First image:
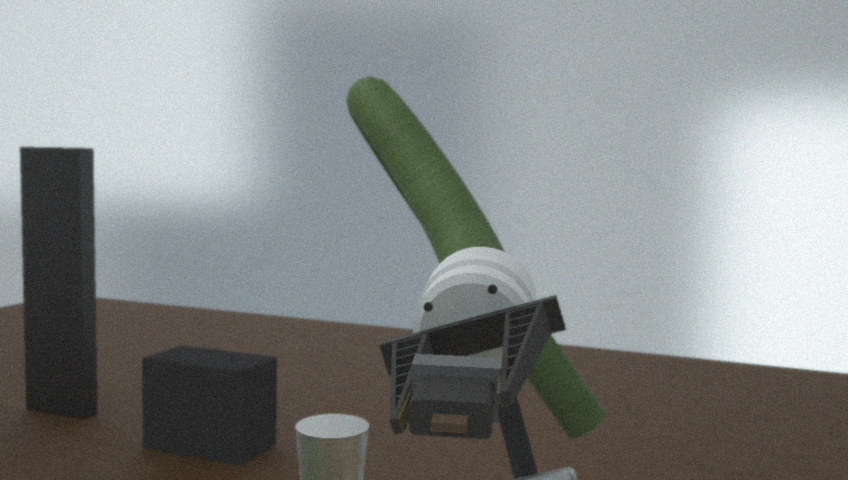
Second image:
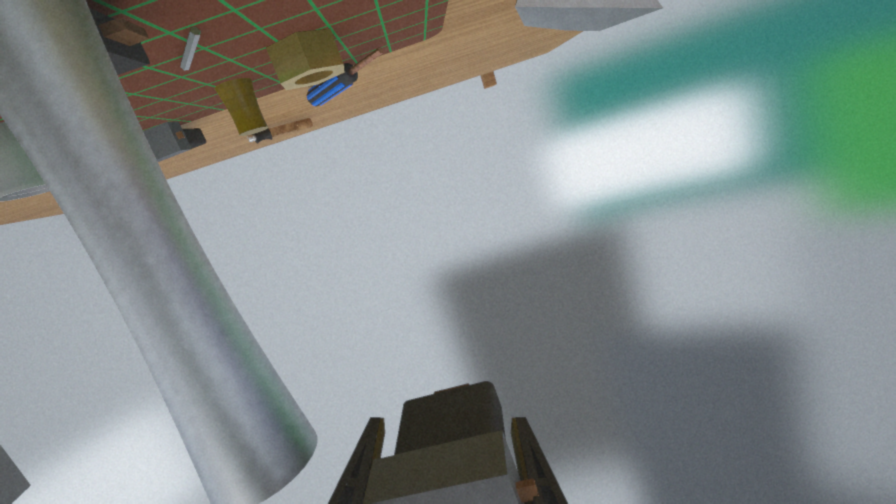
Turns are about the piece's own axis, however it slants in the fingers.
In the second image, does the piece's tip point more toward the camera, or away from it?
Away
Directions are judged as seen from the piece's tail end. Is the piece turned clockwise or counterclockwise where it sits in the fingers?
Counterclockwise
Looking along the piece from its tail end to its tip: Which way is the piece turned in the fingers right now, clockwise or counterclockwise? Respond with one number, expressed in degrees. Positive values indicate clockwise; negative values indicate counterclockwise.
-19
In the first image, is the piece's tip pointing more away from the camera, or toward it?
Toward
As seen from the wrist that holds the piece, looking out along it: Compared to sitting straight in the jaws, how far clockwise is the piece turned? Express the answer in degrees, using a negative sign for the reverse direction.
-19
